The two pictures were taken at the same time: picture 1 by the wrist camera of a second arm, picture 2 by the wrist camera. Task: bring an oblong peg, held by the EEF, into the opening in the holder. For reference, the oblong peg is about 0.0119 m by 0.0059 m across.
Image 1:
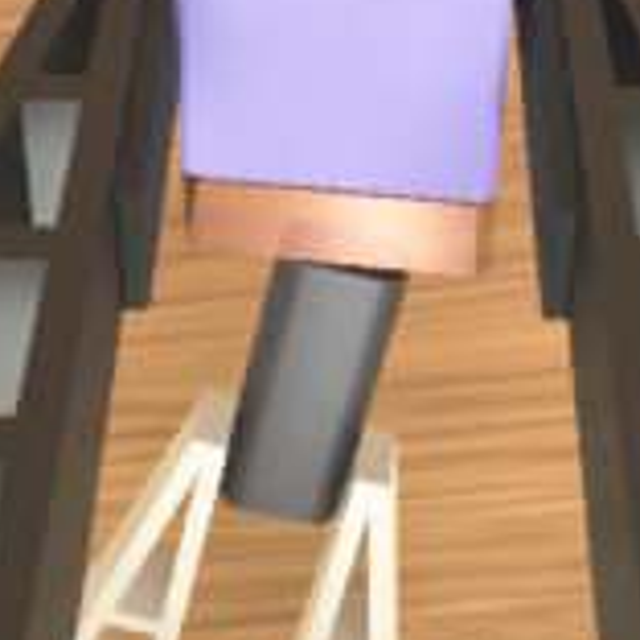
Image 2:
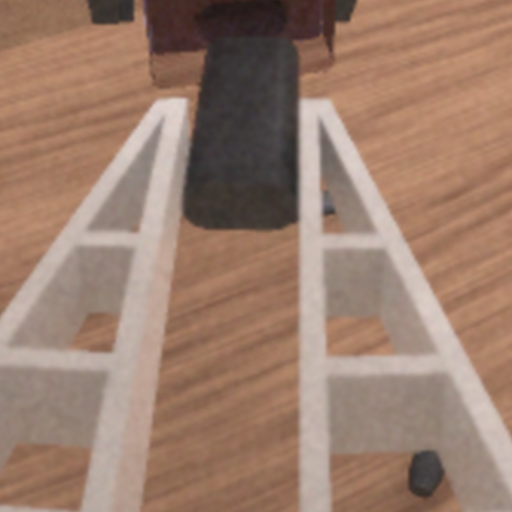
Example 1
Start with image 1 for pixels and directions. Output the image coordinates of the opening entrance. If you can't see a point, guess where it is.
x=348, y=184

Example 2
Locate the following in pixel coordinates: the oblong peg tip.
x=347, y=250

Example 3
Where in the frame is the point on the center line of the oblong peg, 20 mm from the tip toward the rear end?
x=300, y=414

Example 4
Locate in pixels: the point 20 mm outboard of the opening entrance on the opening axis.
x=345, y=347

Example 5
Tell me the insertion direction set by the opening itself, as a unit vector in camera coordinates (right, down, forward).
[0.03, -0.82, -0.57]

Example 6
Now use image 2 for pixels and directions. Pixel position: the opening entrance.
x=242, y=23

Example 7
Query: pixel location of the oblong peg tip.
x=252, y=57

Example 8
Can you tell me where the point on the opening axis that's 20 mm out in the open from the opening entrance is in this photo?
x=268, y=117

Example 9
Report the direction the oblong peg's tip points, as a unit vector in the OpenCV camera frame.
[0.00, -0.43, 0.90]

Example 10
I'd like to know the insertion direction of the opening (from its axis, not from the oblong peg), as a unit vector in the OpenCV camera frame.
[-0.19, -0.51, 0.84]

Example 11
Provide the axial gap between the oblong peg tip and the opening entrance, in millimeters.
7.8

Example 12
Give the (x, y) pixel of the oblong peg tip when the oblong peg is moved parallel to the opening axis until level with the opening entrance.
x=243, y=23

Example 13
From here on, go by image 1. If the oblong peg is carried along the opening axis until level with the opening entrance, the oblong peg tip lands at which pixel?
x=348, y=183

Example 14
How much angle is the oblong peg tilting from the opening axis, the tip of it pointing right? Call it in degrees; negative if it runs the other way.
12

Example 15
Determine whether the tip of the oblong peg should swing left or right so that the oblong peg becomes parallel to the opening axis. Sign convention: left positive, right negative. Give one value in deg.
12

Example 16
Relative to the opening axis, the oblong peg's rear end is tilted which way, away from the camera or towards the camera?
Towards

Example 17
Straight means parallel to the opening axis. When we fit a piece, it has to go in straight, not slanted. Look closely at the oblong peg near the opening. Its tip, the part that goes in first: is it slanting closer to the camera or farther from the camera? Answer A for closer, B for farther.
B

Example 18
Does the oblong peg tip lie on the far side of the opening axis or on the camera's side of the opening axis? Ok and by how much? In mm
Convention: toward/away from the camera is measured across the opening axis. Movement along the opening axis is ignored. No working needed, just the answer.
0.1 mm to the far side
